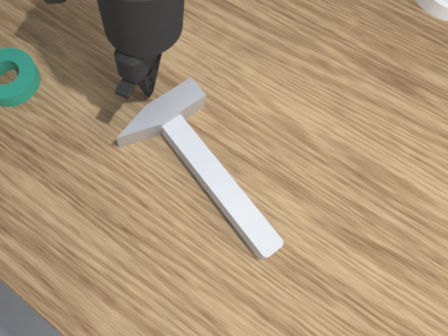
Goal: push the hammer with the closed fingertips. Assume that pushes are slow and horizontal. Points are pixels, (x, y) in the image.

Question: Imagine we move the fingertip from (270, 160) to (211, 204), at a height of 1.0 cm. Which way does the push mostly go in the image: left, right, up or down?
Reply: left

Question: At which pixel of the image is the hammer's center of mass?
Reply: (171, 118)

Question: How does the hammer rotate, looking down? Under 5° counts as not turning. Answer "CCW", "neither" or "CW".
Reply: CW
